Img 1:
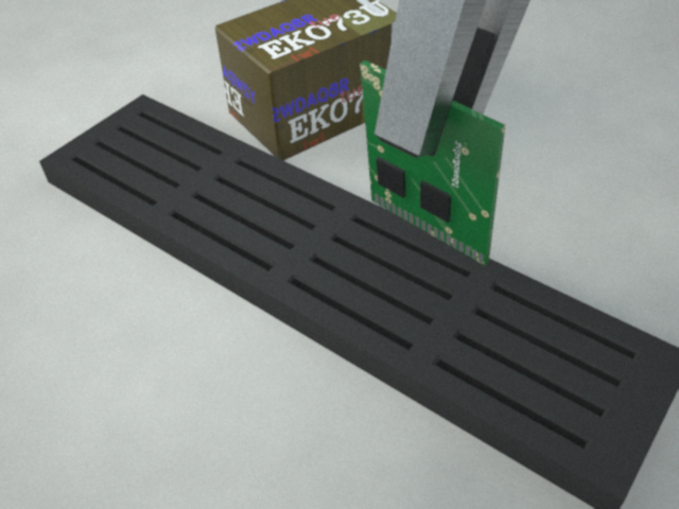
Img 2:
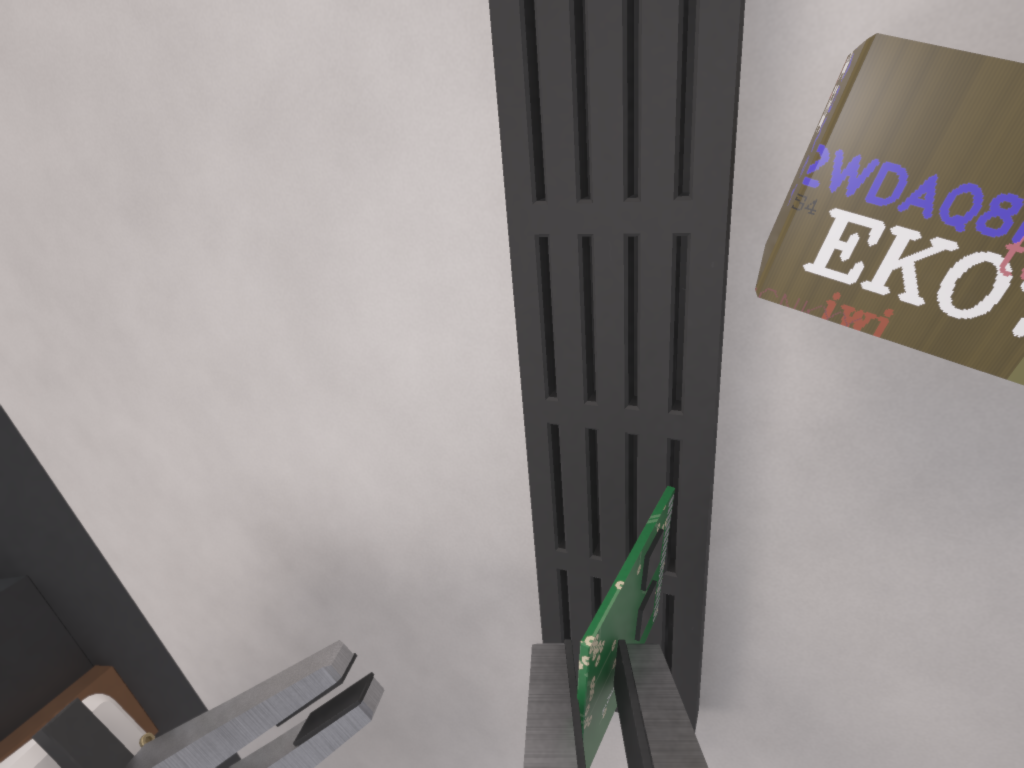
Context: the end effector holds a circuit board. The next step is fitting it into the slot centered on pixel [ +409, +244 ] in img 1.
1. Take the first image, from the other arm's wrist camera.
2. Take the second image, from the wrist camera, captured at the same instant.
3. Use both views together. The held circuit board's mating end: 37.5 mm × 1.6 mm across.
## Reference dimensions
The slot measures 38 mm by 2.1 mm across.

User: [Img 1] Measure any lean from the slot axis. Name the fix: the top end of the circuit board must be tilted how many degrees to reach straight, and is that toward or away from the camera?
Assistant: 5 degrees away from the camera
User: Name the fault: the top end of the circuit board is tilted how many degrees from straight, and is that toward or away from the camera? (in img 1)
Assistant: 5 degrees toward the camera
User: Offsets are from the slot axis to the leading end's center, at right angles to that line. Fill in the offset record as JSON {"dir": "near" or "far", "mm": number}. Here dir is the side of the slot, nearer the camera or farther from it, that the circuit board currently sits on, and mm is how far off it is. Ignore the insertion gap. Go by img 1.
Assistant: {"dir": "near", "mm": 3.1}
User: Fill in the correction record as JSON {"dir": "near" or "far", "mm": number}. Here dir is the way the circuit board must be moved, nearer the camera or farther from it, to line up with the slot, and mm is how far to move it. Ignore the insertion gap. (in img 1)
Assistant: {"dir": "far", "mm": 3.1}
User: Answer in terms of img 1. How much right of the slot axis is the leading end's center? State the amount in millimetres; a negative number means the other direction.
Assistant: 4.5
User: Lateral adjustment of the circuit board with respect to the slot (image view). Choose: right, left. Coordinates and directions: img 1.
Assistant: Left
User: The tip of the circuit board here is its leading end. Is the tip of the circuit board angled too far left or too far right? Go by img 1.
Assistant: Too far right
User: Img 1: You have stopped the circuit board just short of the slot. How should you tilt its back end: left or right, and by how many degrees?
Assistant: Right, 3°
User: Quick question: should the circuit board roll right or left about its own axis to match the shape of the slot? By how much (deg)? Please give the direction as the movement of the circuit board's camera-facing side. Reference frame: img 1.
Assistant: right, 5°
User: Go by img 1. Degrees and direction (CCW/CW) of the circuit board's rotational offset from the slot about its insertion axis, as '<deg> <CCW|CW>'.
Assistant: 5 CW
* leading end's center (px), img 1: (427,230)
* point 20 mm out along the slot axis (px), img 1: (413,191)
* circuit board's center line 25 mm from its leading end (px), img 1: (428,163)
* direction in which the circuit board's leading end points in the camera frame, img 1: [0.09, 0.61, 0.78]
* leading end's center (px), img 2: (662,553)
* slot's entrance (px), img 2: (672,511)
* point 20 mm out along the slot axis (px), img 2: (655,566)
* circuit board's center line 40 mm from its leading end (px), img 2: (594,692)
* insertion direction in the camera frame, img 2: [0.40, -0.40, 0.82]
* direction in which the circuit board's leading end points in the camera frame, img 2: [0.50, -0.39, 0.78]
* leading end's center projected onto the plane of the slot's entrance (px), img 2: (669,529)
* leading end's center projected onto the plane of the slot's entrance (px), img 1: (425,253)
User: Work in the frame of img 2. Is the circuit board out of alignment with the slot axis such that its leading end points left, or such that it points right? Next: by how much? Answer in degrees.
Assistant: right, 6°
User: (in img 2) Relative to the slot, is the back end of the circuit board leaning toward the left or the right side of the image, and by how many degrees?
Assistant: Toward the left side, 6 degrees
